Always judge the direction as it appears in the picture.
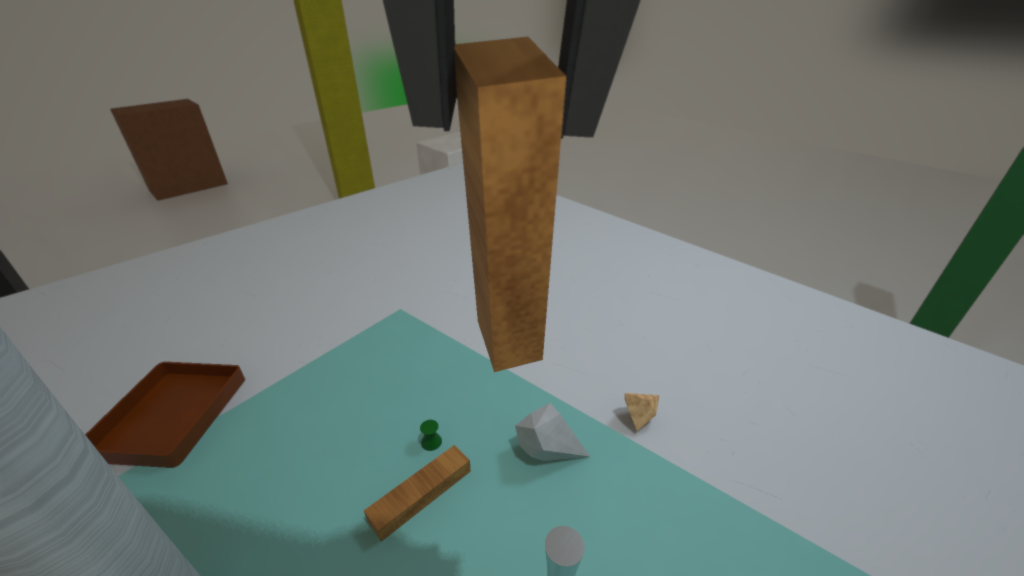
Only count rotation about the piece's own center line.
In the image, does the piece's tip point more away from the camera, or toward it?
Away

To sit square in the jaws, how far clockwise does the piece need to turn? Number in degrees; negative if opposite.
17
